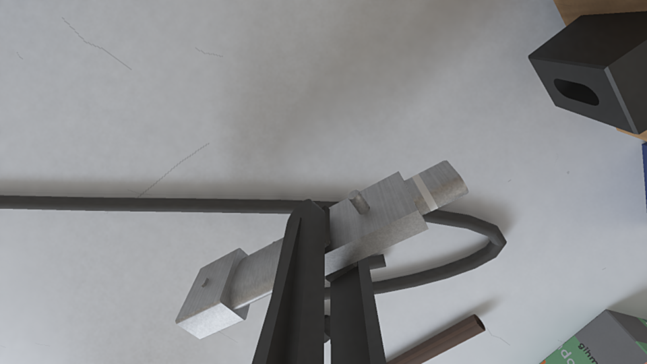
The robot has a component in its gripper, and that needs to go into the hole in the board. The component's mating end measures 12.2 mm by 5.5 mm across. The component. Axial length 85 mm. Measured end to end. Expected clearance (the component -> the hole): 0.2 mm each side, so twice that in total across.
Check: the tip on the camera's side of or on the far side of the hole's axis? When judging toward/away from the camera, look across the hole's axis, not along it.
Camera's side

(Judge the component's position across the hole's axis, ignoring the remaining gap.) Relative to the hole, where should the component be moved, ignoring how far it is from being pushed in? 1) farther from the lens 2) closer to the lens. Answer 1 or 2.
1

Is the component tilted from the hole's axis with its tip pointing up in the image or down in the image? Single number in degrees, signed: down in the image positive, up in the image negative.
8.1

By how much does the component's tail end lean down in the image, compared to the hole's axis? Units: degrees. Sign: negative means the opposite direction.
-8.1

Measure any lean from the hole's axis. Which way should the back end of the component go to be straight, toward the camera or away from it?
Away from the camera, by 7.7°.

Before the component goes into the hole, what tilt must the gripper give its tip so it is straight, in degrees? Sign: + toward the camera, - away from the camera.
+7.7°

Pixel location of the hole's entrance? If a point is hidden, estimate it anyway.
(574, 91)

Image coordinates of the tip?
(456, 175)

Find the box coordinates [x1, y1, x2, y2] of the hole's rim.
[553, 78, 599, 105]

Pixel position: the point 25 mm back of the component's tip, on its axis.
(365, 220)

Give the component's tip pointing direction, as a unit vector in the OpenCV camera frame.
[0.84, -0.47, -0.27]

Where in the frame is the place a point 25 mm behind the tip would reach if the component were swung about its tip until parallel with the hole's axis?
(375, 230)

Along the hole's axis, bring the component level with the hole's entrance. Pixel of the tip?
(585, 89)
